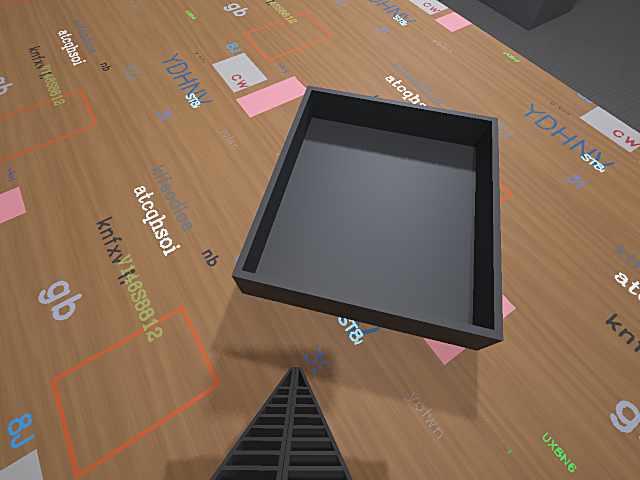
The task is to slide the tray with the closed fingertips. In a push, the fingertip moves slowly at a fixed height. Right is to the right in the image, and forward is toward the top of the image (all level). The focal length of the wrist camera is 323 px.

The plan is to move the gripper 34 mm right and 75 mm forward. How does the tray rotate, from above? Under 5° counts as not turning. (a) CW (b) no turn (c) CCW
b
